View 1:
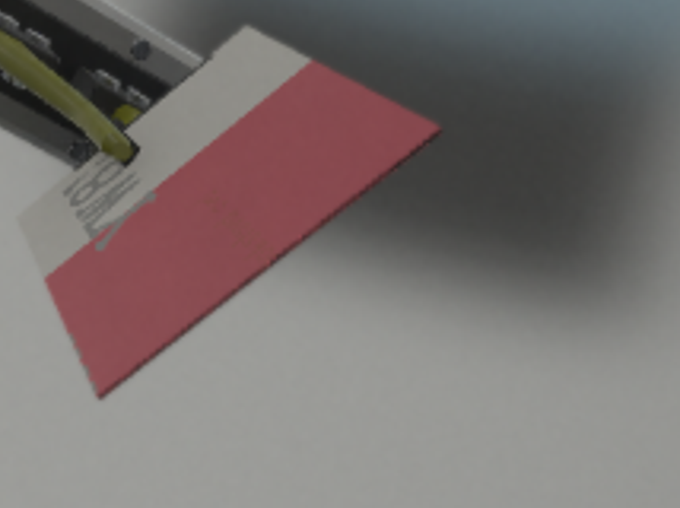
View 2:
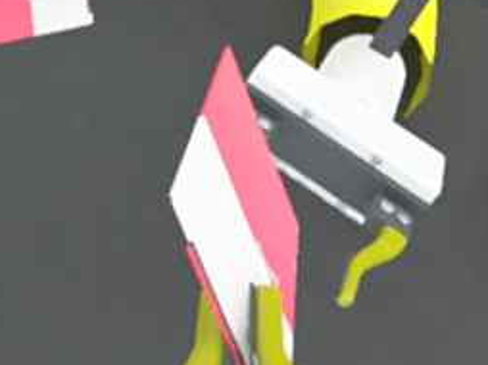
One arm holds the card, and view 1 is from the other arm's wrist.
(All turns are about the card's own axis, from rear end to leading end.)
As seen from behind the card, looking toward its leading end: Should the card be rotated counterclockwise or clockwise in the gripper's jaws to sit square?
clockwise
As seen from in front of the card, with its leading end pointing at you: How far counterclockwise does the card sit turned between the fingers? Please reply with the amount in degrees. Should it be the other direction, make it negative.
-20
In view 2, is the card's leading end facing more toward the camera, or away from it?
away
